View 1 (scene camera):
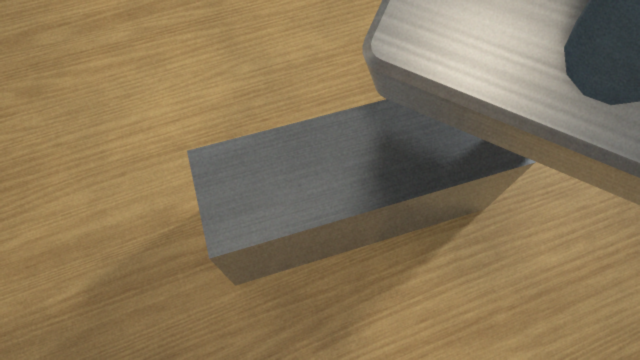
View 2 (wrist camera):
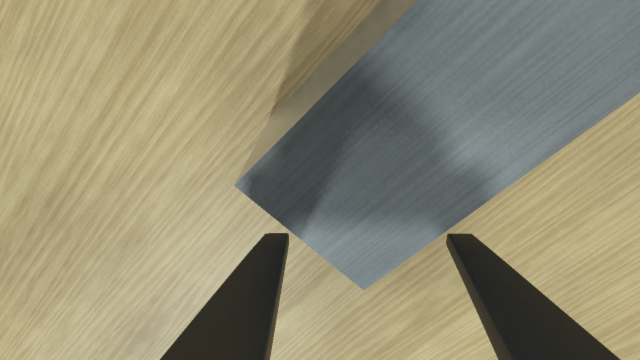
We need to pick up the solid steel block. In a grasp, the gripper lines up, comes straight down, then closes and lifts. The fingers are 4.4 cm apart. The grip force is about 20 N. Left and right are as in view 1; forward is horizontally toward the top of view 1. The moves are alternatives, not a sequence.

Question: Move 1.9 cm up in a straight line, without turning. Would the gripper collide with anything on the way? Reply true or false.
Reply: false

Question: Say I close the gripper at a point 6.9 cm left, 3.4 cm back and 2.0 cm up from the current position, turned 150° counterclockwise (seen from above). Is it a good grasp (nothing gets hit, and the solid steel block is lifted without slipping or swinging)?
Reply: No

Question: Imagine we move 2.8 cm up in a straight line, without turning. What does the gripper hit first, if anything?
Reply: Nothing
